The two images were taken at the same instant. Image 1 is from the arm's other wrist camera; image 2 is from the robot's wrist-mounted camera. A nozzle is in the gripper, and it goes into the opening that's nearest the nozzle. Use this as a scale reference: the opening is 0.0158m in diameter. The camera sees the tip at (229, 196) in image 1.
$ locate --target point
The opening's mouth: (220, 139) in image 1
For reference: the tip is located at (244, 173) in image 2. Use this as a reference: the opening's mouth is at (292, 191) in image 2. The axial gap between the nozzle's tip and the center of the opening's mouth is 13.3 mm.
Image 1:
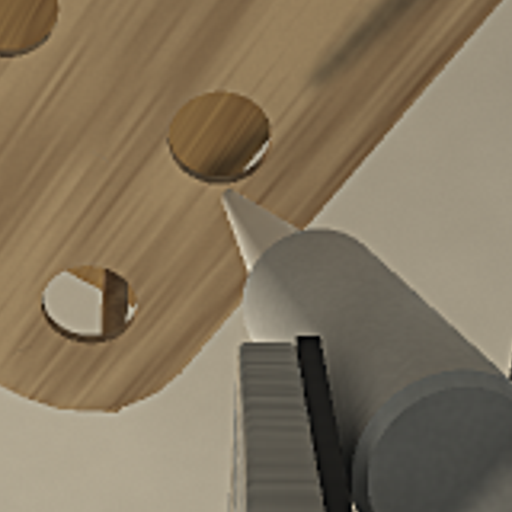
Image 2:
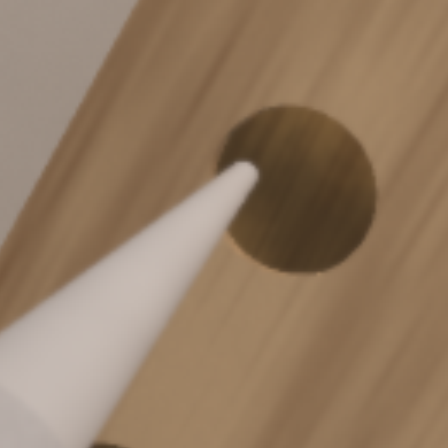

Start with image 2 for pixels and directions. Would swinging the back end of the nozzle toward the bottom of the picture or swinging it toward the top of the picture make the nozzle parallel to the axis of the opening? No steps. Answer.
Up

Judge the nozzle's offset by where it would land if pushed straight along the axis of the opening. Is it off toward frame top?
Yes

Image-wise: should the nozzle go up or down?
Down
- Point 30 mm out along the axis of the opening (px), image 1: (228, 249)
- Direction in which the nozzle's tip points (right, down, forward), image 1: [-0.19, -0.34, 0.92]
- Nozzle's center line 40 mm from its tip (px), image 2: (48, 383)
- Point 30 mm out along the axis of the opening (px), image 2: (203, 206)
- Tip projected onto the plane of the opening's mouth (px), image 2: (281, 169)
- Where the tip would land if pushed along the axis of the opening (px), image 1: (225, 151)

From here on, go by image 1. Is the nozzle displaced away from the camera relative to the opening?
Yes

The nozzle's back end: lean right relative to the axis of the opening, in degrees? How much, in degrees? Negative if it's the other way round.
9
